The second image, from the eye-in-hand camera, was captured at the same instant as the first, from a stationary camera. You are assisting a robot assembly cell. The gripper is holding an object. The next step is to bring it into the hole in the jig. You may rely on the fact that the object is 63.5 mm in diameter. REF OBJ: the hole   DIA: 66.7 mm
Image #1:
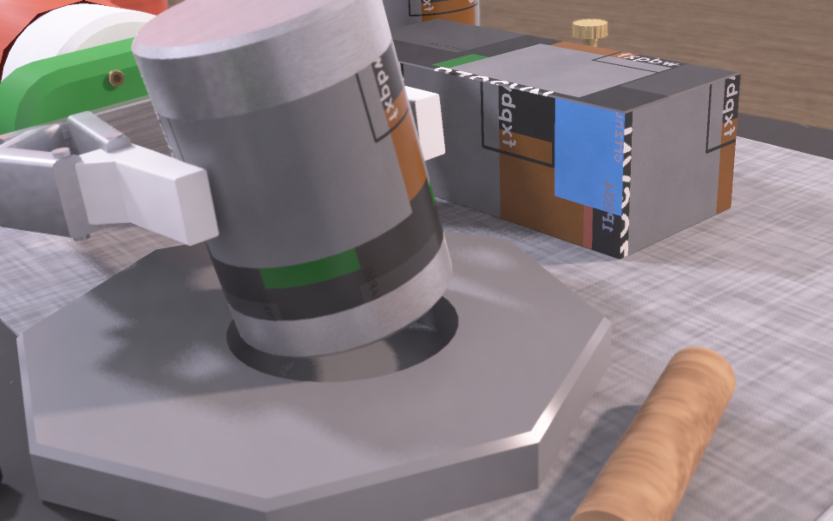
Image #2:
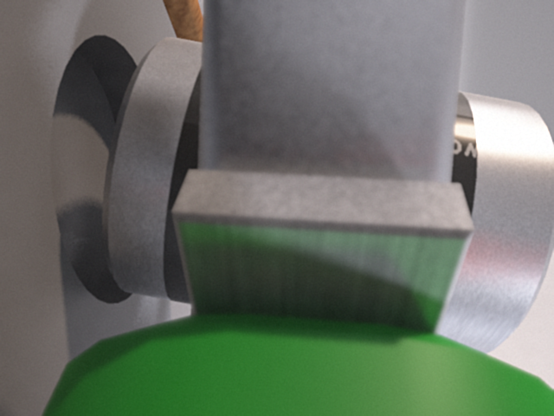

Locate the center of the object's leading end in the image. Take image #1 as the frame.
(345, 297)

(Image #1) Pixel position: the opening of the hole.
(342, 324)

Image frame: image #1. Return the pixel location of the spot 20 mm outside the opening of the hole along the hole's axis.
(337, 260)

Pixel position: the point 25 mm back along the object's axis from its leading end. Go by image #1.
(321, 221)

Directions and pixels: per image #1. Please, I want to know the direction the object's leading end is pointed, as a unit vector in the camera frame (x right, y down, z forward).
[0.24, 0.86, 0.46]

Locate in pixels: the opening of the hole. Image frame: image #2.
(121, 172)

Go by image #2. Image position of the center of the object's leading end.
(149, 165)

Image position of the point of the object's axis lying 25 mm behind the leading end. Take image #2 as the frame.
(246, 184)

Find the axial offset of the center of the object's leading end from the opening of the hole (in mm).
8

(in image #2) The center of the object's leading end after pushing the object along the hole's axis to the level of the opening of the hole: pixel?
(119, 166)

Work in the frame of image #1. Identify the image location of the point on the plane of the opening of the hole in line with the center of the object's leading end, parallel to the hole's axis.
(347, 322)

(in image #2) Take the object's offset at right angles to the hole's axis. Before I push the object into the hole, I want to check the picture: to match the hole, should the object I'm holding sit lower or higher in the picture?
lower

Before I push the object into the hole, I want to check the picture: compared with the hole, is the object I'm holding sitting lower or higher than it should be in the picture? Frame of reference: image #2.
higher

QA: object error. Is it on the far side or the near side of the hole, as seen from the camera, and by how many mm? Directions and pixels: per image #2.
Near side, 1 mm

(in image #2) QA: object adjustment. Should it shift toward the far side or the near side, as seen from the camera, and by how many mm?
Far side, 1 mm

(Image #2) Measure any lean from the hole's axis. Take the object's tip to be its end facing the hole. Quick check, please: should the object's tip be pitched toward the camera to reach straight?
No

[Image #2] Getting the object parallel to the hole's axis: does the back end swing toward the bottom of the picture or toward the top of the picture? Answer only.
up

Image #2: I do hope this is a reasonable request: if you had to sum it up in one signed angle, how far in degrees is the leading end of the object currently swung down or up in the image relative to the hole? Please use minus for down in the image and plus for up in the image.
+12°
